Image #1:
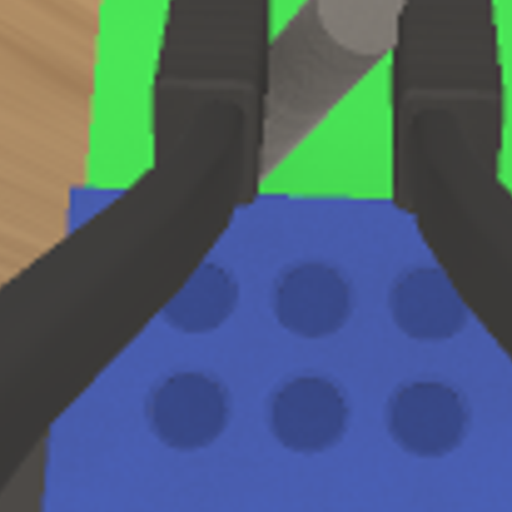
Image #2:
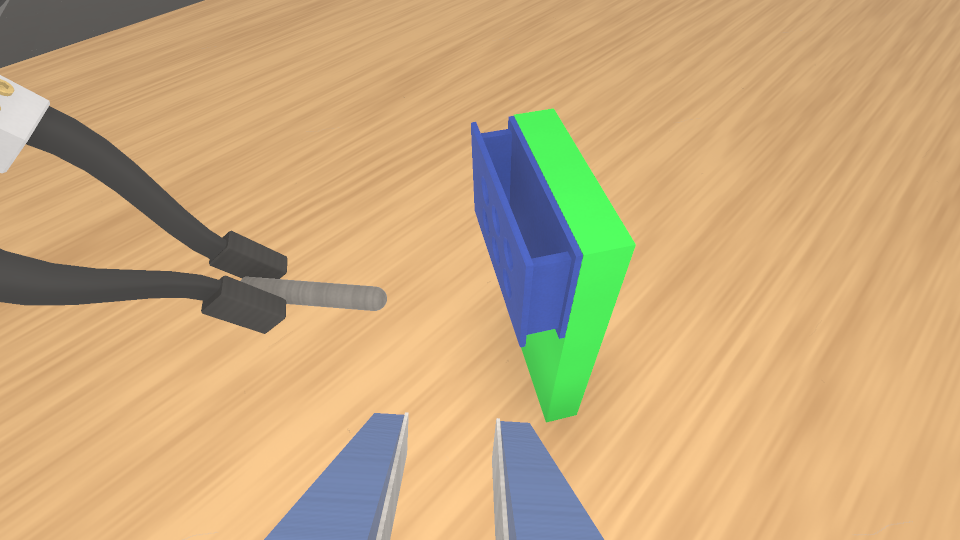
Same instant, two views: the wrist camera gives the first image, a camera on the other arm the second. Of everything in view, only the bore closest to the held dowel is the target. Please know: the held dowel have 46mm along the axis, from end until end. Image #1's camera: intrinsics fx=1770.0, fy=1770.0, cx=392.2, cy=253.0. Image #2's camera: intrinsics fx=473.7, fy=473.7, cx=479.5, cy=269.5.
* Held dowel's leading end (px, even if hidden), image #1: [198, 190]
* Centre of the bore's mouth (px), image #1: [195, 292]
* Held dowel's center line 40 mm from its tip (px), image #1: [335, 39]
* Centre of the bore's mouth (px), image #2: [507, 283]
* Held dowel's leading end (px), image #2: [386, 299]
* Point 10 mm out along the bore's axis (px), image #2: [476, 289]
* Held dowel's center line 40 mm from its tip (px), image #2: [264, 290]
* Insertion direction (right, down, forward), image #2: [0.97, -0.19, 0.13]
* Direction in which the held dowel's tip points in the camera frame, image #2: [0.99, 0.07, -0.08]
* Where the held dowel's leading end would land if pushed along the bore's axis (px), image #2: [505, 275]
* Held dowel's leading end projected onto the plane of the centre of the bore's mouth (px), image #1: [216, 300]
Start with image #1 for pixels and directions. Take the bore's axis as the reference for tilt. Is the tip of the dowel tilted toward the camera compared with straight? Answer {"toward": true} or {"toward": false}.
{"toward": false}
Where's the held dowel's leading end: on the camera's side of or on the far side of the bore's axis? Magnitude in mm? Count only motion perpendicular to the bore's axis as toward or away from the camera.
Camera's side, 1.6 mm
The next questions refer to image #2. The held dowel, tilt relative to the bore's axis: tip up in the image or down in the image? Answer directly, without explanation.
Down
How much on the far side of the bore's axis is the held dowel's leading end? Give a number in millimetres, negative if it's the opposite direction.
0.7
